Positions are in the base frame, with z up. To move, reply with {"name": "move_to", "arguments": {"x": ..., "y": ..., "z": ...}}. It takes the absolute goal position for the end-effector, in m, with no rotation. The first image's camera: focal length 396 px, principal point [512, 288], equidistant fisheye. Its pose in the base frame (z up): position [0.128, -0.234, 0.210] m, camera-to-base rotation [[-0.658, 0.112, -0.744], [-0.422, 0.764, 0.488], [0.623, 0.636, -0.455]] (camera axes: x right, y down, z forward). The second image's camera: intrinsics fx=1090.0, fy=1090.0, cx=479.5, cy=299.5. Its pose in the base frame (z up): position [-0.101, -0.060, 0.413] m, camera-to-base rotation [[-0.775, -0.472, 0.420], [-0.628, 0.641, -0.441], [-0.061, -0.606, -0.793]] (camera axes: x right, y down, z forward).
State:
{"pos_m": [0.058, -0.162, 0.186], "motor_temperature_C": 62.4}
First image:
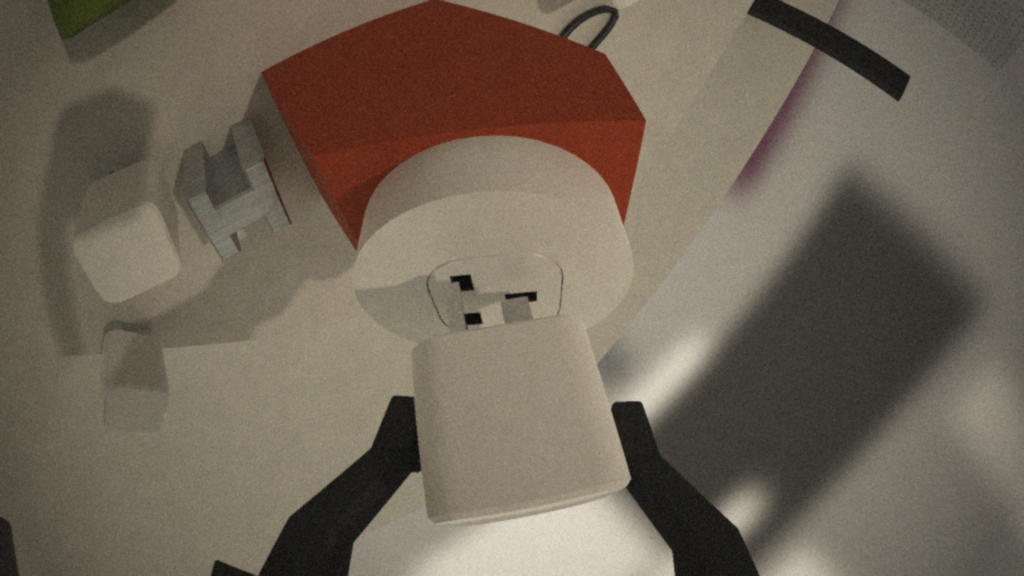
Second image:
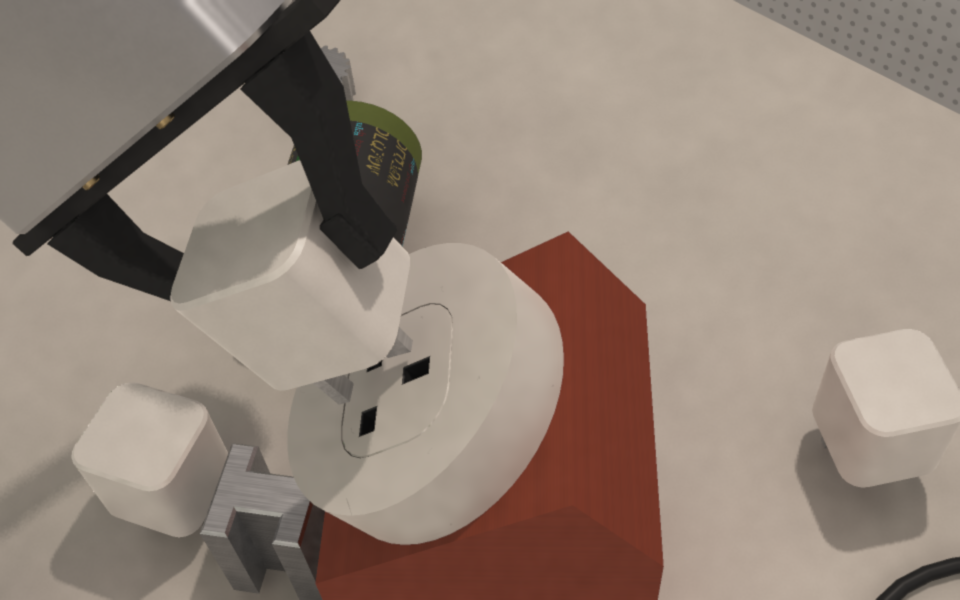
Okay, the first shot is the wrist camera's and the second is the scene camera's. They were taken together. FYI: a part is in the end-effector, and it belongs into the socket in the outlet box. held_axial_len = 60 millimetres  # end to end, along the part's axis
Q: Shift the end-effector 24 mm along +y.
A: {"name": "move_to", "arguments": {"x": 0.058, "y": -0.138, "z": 0.186}}
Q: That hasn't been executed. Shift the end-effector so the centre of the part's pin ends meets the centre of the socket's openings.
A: {"name": "move_to", "arguments": {"x": 0.051, "y": -0.160, "z": 0.183}}
